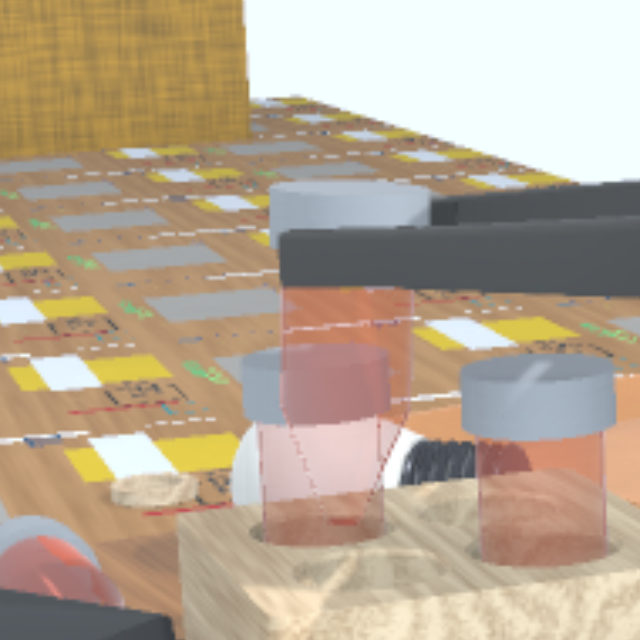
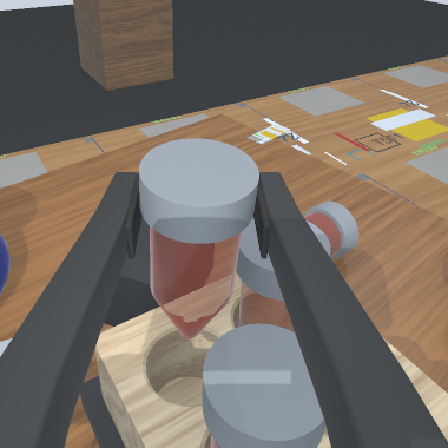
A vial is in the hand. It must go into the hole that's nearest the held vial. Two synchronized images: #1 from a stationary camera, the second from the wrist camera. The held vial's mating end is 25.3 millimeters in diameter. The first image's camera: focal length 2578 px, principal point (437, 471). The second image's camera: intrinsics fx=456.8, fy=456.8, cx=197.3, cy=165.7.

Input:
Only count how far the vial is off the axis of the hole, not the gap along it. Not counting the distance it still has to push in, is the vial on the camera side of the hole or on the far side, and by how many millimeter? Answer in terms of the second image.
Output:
On the far side, 5 mm.

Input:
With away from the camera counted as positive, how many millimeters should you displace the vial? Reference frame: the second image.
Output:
-5 mm

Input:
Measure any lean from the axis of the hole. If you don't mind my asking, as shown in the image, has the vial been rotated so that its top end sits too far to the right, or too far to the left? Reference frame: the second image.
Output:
Its top end sits 2° too far to the right.

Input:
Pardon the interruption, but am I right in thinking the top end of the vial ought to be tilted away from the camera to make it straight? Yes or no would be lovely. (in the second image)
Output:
Yes
